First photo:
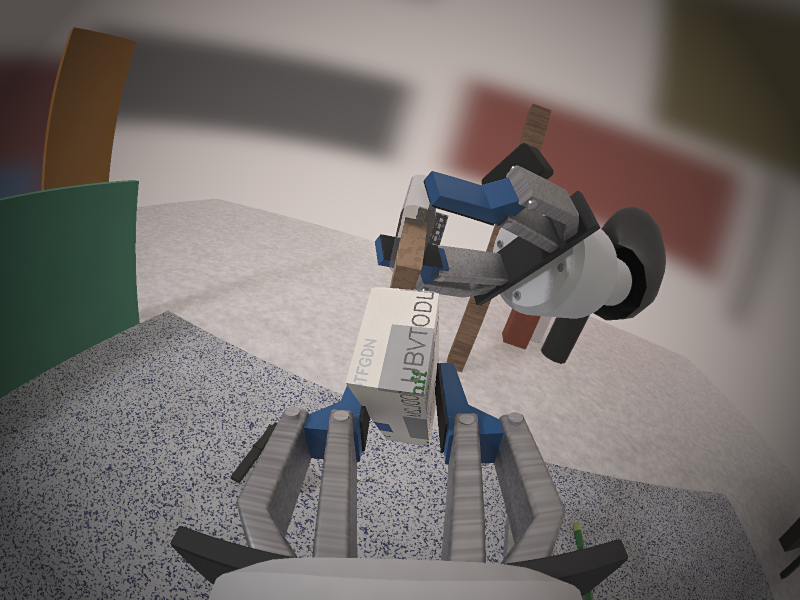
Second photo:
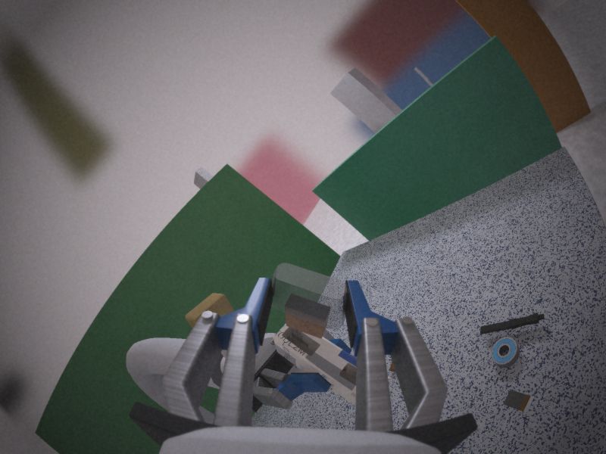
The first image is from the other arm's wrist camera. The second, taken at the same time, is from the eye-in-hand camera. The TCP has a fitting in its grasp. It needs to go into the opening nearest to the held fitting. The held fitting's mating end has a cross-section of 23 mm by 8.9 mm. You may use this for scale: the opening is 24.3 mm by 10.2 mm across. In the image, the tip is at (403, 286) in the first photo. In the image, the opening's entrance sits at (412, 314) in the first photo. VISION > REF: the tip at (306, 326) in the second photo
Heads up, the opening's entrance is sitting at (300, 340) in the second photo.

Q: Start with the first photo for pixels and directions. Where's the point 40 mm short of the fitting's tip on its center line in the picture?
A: (415, 215)
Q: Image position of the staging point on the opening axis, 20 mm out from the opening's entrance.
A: (421, 270)
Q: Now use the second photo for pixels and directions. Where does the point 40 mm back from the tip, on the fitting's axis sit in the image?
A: (308, 290)
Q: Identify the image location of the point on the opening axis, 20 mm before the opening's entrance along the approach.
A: (300, 327)
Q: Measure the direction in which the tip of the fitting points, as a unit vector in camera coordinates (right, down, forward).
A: [-0.01, 0.75, 0.67]
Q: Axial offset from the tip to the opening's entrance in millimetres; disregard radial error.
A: 11.9 mm
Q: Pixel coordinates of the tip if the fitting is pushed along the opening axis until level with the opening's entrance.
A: (306, 334)
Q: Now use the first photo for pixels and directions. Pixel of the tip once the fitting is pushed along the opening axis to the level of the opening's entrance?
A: (397, 313)
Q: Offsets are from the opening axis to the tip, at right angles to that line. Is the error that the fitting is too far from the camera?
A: Yes
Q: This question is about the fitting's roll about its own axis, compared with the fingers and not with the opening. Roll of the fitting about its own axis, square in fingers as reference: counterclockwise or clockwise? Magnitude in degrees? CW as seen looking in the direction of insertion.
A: clockwise, 20 degrees
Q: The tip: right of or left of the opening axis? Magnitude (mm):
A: left, 5.4 mm
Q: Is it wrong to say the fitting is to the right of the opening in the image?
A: Yes
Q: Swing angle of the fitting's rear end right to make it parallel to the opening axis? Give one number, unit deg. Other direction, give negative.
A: 2
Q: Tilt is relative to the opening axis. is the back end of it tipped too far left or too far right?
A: left
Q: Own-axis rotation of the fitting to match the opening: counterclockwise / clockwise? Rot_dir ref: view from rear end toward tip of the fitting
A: clockwise
